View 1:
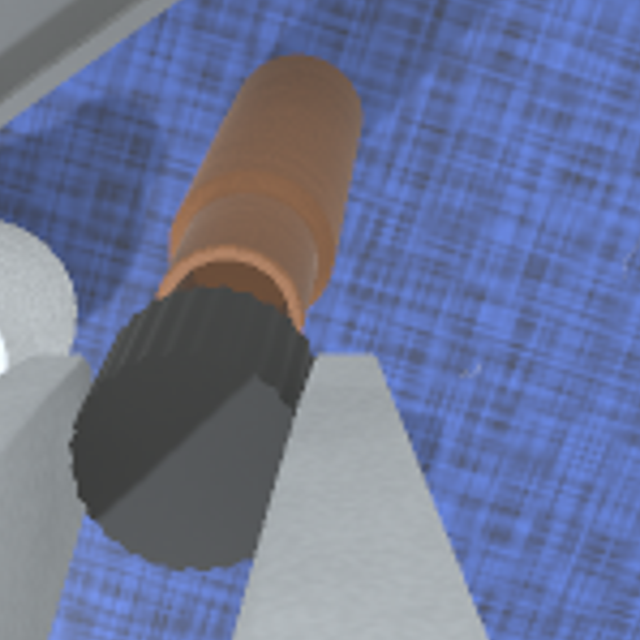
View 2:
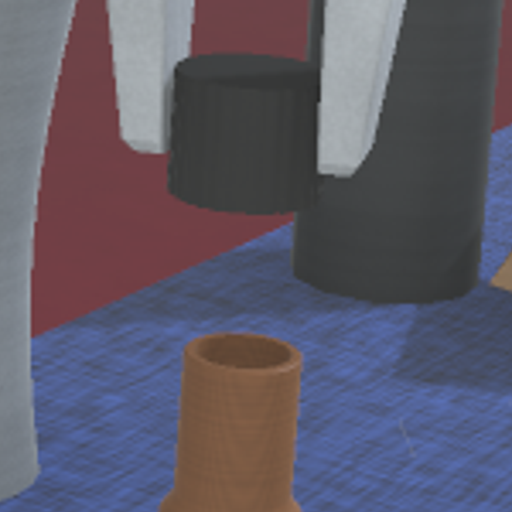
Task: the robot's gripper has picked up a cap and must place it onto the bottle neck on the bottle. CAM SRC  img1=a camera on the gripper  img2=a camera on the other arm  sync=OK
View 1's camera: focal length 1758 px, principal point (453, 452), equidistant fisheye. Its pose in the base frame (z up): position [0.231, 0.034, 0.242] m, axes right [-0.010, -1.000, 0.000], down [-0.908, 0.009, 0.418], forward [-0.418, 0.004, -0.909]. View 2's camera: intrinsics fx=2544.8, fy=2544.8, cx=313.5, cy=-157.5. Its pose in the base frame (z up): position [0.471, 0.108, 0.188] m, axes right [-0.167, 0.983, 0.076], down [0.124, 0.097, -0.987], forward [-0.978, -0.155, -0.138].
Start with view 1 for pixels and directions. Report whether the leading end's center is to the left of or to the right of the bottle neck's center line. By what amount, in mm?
right, 0.7 mm
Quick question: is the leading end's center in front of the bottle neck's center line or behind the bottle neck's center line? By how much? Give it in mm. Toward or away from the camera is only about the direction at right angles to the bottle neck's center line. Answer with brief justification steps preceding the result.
View 1: leading end at (212, 390), bottle neck at (228, 318)
View 2: leading end at (244, 192), bottle neck at (243, 351)
Let g be the gap along the axis, d the offset away from view 1's camera, and s the offset to the right in view 1
s ≈ 0.7 mm
In view 1 it looks 6.3 mm out along the axis: 0.37 g + 0.93 d - 0.01 s = 6.3
In view 2 it looks 19.1 mm out along the axis: 0.94 g + 0.29 d + 0.17 s = 19.1
Solving: g = 20.6 mm, d = -1.4 mm
=> in front, 1.4 mm
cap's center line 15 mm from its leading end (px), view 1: (189, 463)
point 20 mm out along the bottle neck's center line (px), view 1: (201, 398)
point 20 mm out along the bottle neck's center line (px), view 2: (254, 195)
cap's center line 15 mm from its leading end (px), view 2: (253, 72)
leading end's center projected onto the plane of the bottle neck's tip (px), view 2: (232, 352)
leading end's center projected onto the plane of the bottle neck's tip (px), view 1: (239, 308)
